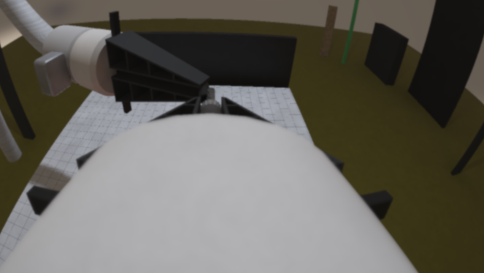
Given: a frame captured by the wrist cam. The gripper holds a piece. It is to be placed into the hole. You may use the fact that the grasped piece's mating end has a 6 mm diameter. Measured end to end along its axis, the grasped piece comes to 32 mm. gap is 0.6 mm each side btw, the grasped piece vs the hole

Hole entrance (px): (205, 99)
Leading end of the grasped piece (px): (211, 90)
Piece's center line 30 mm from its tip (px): (210, 111)
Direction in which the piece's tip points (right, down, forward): [0.00, -0.47, 0.88]
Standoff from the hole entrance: 1.3 mm
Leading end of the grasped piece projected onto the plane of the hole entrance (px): (211, 89)
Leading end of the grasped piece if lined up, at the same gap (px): (205, 100)
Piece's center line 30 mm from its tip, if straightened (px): (215, 112)
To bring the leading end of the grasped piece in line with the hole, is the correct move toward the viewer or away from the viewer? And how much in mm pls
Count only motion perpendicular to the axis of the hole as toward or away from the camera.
Away, 7.9 mm
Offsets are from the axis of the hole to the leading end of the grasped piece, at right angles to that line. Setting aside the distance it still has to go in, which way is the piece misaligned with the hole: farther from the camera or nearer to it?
Nearer
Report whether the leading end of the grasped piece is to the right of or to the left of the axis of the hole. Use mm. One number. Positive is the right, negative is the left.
5.8
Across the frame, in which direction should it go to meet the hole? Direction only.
left
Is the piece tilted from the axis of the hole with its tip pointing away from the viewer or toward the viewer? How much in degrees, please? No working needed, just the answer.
Away, 2°
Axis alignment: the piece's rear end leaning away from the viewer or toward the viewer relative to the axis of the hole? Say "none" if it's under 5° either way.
none
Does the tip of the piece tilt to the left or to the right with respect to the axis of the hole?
Right
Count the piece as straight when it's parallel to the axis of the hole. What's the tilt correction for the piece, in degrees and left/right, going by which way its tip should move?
5° left
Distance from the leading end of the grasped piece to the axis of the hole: 9.8 mm
